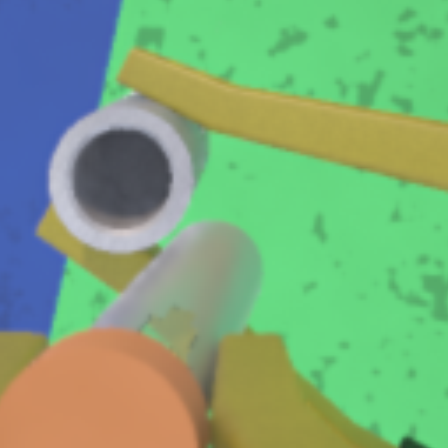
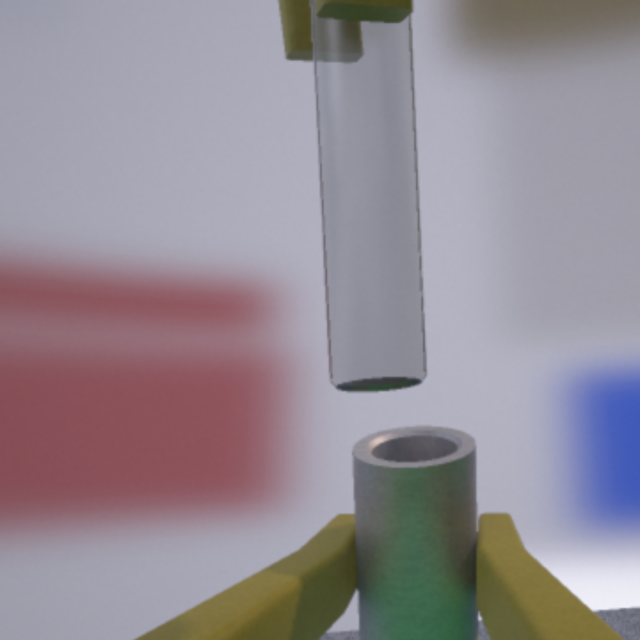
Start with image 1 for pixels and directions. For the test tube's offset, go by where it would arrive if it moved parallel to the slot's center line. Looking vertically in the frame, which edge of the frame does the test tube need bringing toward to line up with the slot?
The top edge

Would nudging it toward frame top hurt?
No

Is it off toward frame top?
No

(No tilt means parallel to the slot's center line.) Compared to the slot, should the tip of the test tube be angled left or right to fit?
Left.

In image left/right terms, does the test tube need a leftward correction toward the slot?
Yes
